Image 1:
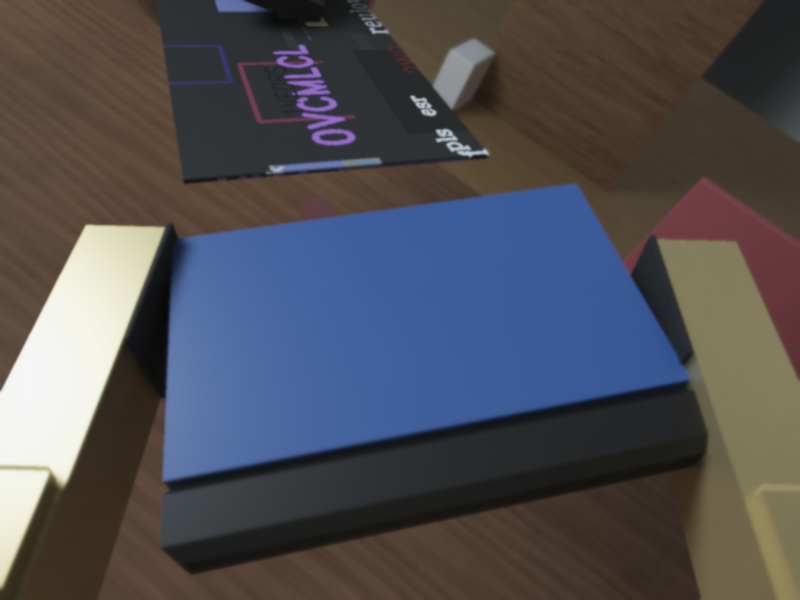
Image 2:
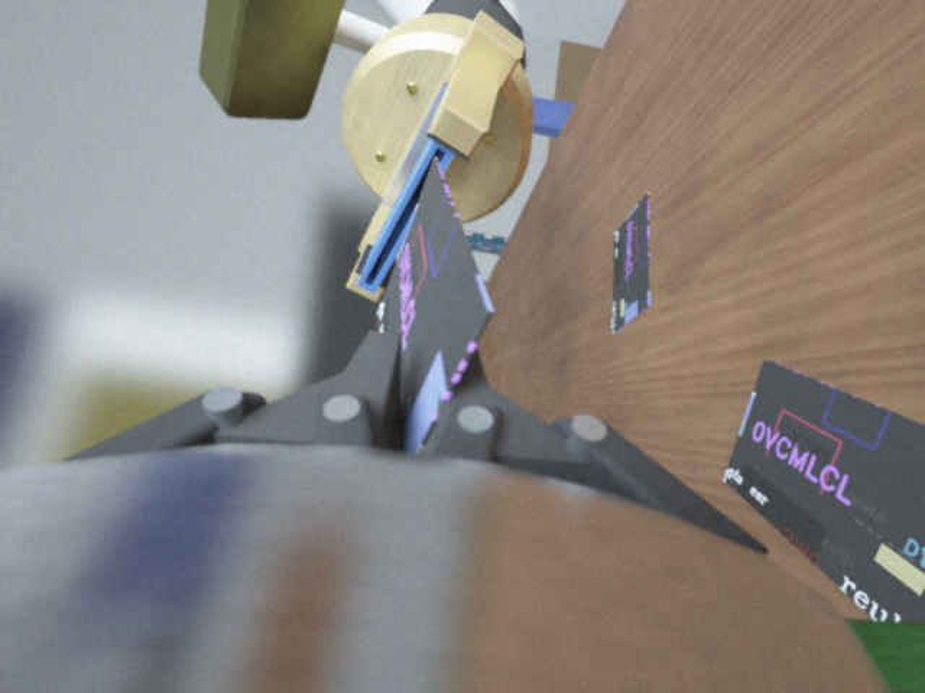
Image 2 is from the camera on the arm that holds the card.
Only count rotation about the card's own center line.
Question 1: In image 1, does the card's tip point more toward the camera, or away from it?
toward
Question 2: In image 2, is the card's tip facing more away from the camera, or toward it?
away
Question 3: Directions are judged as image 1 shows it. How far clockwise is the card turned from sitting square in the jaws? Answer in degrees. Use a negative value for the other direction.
-17
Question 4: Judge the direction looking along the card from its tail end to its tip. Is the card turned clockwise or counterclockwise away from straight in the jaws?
clockwise
